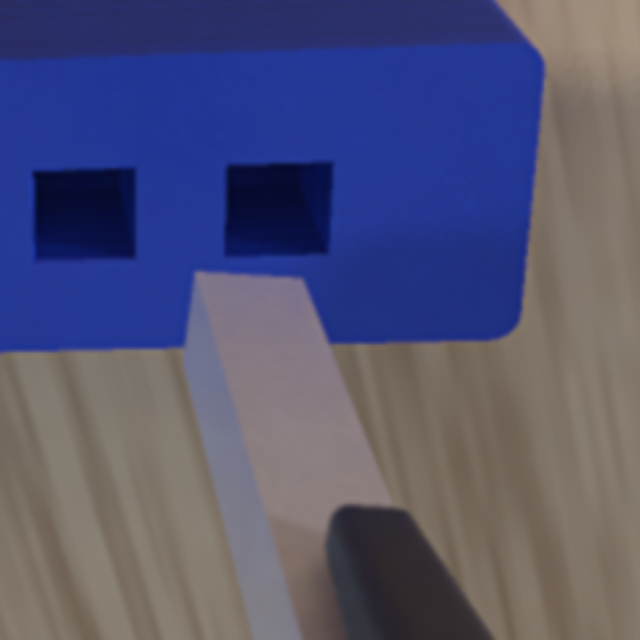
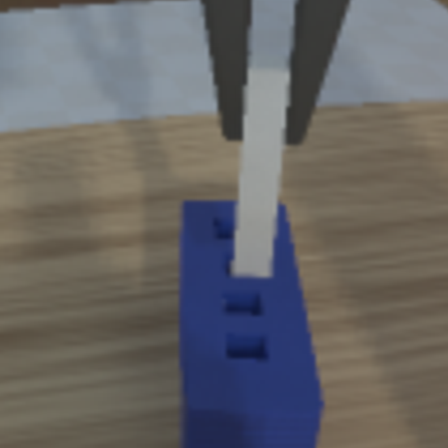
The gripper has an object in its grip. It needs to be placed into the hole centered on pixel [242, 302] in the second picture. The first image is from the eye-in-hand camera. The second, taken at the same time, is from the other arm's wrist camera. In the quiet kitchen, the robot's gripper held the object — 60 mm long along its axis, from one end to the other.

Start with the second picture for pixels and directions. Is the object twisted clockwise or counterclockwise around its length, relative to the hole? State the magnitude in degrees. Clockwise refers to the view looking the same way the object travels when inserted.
6° clockwise
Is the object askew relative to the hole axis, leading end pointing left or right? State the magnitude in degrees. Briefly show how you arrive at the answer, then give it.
Leading end at (251, 266)
50 mm back along its center line: (266, 98)
If it were straight, that would be at (266, 98)
The difference has a component of 0.0 px right
At about 4.07 px/mm, that's 0.0 / 4.07 = 0.0 mm
Its back end leans asin(0.0 / 50) = 0° that way
Answer: 0°
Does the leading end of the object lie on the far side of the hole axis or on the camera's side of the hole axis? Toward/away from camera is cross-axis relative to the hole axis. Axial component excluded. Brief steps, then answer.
The second picture: leading end at (251, 266), hole at (242, 302)
The first picture: leading end at (241, 318), hole at (84, 215)
Let g be the gap along the axis, d the offset away from the second picture's camera, and s the offset to the right in the second picture
s ≈ 1.8 mm
In the second picture it looks 10.0 mm out along the axis: 0.81 g + 0.58 d = 10.0
In the first picture it looks 12.9 mm across the axis (right is positive): -0.96 d + 0.26 s = 12.9
Solving: g = 21.6 mm, d = -13.0 mm
Answer: Camera's side
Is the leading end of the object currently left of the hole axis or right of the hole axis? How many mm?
1.8 mm right
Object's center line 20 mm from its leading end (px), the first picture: (282, 446)
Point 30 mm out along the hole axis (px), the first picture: (114, 375)
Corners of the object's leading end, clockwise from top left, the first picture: (199, 274), (295, 280), (282, 361), (188, 355)
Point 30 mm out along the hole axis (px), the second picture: (249, 215)
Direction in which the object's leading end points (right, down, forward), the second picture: [-0.04, 0.78, 0.62]
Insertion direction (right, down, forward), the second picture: [-0.04, 0.78, 0.62]
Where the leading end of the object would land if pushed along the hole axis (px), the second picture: (246, 329)
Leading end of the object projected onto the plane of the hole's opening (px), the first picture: (206, 209)
